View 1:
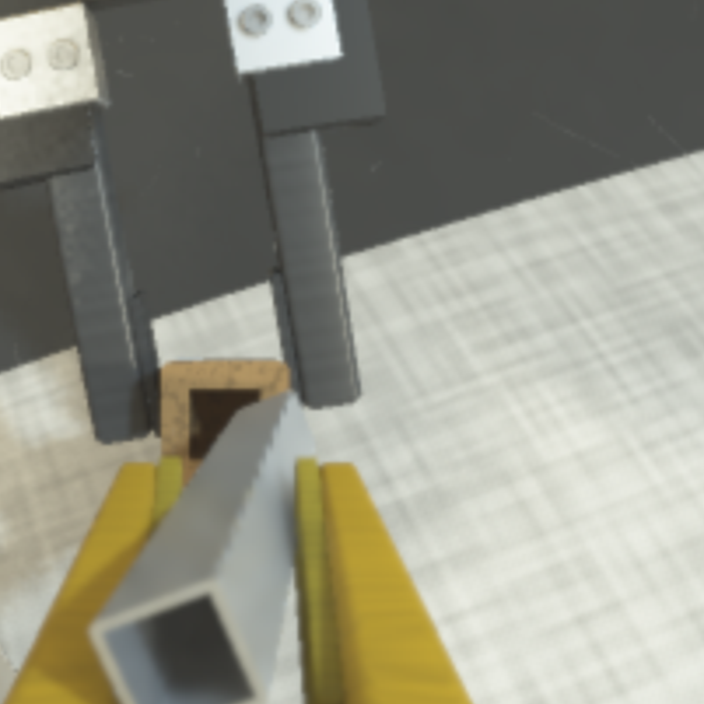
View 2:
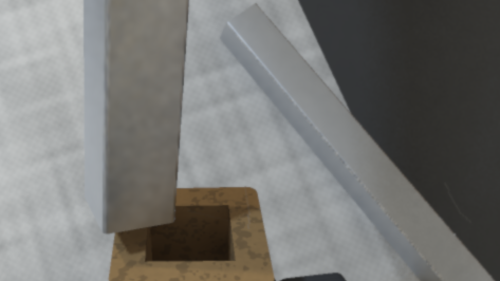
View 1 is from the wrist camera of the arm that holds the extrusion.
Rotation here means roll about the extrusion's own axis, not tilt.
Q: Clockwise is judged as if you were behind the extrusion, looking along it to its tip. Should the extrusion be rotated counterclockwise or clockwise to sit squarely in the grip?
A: Clockwise
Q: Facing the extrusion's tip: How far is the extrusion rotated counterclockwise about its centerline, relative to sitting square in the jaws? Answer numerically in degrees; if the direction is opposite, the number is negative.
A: -23.0
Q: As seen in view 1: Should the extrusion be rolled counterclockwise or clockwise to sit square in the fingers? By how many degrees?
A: Clockwise, 23.0°
